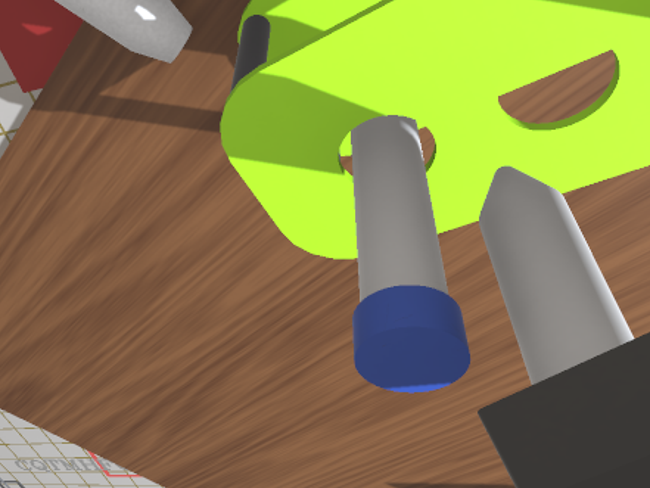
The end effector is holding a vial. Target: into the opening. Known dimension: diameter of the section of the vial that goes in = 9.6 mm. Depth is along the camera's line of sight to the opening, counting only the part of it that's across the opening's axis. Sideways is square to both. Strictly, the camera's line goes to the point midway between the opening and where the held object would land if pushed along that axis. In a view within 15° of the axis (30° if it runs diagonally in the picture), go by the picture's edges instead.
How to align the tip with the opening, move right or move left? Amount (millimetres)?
Right, 9.0 mm
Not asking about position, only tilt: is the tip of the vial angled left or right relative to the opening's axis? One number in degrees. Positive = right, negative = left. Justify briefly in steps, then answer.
Tip at [504, 173]
30 mm back along its center line: [578, 352]
If it were straight, that would be at [563, 355]
The difference has a component of 14.6 px right
At about 11.62 px/mm, that's 14.6 / 11.62 = 1.3 mm
Its tail end leans asin(1.3 / 30) = 2° that way, so its tip points left
Answer: -2
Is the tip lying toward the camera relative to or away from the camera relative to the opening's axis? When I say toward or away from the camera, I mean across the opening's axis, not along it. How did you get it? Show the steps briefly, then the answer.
Tip at [504, 173], opening at [557, 86]
Gap along the axis ≈ 6.6 mm
Pushed straight in, it lands at [495, 144]
Its miss has a component of 31.5 px away from the camera
Scale that way ≈ 6.04 px/mm
Offset = 31.5 / 6.04 = 5.2 mm
Answer: Away
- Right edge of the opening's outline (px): [618, 61]
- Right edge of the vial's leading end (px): [514, 169]
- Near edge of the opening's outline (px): [542, 43]
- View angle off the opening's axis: 35°
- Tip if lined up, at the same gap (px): [571, 114]
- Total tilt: 2°
